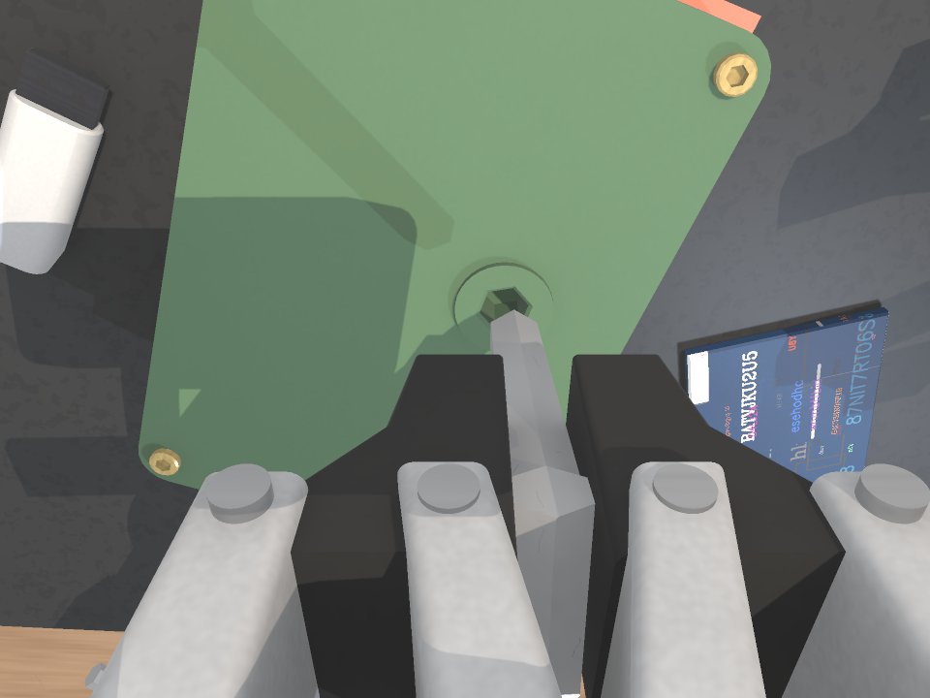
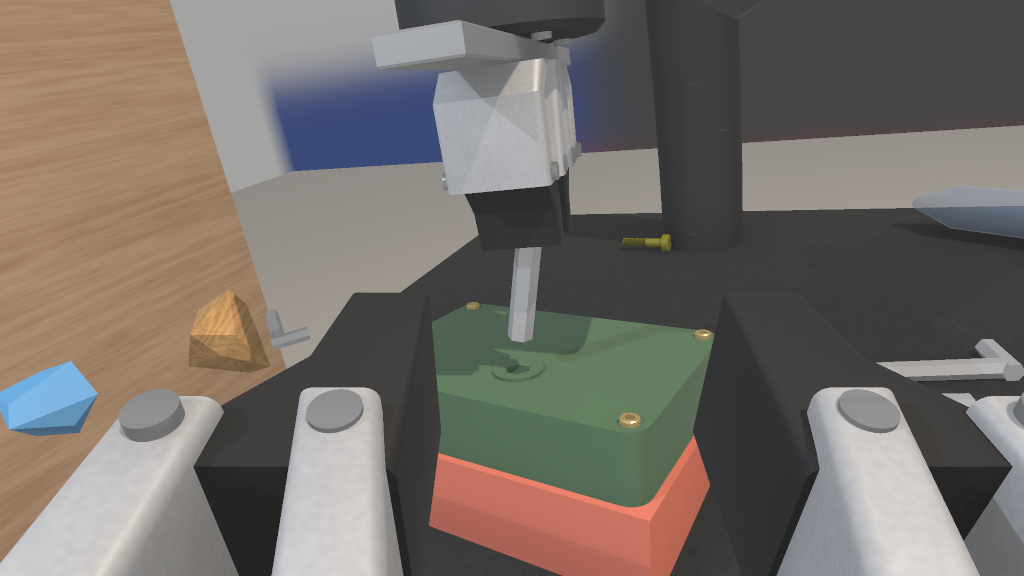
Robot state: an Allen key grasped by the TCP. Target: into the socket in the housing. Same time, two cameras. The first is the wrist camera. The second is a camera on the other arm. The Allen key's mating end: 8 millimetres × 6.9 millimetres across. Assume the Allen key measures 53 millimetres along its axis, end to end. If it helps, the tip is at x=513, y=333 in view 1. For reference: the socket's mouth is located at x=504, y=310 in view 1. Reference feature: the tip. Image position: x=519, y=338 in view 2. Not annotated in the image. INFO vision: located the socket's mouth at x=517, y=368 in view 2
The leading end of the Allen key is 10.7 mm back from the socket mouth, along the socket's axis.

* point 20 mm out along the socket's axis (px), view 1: x=507, y=377
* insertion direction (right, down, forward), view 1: [0.02, -0.52, 0.85]
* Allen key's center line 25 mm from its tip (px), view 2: x=526, y=263
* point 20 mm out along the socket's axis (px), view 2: x=512, y=309
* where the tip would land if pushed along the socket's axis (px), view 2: x=522, y=369
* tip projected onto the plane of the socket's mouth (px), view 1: x=510, y=301
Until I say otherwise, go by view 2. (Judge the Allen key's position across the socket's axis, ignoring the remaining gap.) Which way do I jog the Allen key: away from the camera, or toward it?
away
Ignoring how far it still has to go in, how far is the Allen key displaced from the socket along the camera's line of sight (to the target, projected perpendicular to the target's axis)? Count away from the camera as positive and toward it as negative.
-1.5 mm
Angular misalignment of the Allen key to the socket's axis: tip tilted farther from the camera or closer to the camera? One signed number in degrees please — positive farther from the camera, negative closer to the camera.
3.6
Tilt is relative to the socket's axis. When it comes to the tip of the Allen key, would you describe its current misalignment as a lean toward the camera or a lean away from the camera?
Away
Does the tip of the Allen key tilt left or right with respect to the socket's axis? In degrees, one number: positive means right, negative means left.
-9.2
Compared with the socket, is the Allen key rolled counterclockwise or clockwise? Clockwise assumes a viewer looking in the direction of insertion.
counterclockwise
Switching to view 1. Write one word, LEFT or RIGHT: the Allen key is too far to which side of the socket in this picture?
RIGHT
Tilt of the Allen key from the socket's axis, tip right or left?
left
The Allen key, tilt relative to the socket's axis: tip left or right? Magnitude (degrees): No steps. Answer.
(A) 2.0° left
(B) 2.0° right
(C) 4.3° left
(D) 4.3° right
A
